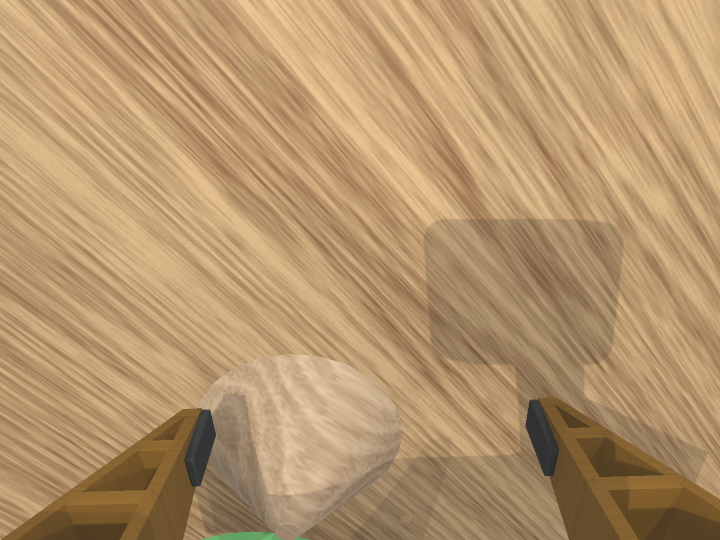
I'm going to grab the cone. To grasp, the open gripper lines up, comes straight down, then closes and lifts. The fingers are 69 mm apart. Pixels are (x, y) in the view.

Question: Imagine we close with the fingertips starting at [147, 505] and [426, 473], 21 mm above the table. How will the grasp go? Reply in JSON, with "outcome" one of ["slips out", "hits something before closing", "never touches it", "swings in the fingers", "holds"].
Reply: {"outcome": "slips out"}
